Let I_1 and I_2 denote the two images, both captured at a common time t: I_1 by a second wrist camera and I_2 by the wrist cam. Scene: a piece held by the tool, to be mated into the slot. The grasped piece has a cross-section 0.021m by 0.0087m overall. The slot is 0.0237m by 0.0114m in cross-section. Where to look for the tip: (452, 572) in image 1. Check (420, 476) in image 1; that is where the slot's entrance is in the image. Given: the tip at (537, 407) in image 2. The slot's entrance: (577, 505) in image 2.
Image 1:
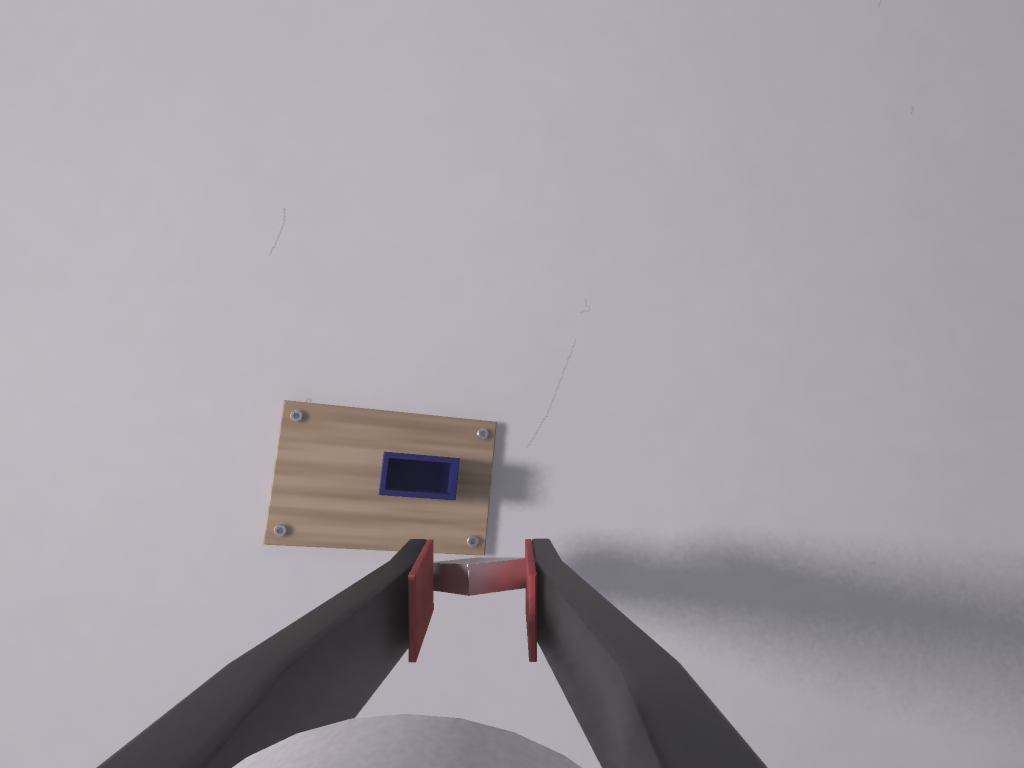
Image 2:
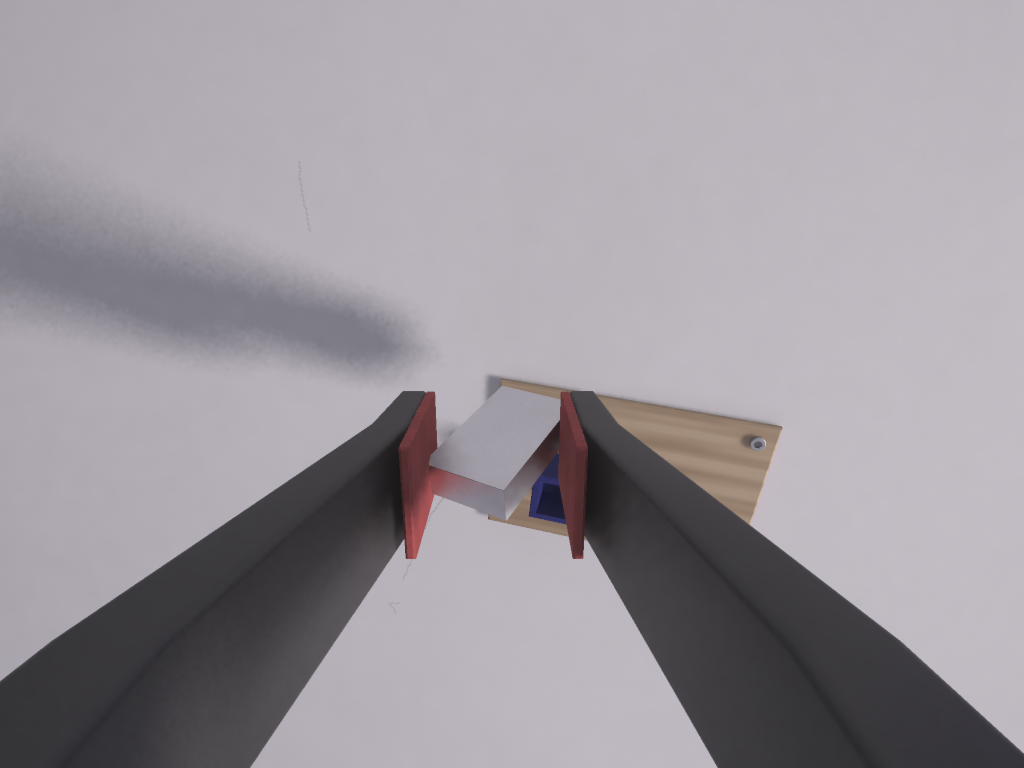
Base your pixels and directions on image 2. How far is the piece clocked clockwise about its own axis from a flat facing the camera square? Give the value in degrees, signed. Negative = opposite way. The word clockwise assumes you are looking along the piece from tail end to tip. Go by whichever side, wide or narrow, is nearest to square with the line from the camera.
-35.5
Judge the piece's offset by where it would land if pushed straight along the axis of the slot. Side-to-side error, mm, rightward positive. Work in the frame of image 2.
-17.8 mm
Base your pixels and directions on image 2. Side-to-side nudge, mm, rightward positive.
17.8 mm
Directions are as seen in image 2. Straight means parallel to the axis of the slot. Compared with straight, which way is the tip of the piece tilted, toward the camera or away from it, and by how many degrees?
Toward the camera, 12.6°
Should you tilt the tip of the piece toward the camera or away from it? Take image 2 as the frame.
away
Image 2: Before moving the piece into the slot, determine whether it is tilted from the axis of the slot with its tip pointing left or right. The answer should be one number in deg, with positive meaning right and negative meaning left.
+14.8
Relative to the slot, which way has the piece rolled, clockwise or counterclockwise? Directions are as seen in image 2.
counterclockwise
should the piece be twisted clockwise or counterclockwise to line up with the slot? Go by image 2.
clockwise
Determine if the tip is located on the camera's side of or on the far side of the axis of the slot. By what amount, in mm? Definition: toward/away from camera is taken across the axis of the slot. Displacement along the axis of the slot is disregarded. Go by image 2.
camera's side, 30.6 mm
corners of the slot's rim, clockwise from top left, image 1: (388, 457), (453, 463), (450, 494), (384, 489)
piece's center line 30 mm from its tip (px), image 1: (491, 575)
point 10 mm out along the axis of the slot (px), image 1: (421, 477)
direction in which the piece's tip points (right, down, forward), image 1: [-0.49, 0.26, 0.83]
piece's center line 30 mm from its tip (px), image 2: (477, 475)
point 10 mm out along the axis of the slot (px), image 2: (573, 526)
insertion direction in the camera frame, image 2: [0.21, -0.38, 0.90]
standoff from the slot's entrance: 5.3 mm
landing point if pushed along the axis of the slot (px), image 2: (540, 399)
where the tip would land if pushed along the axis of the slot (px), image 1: (450, 569)
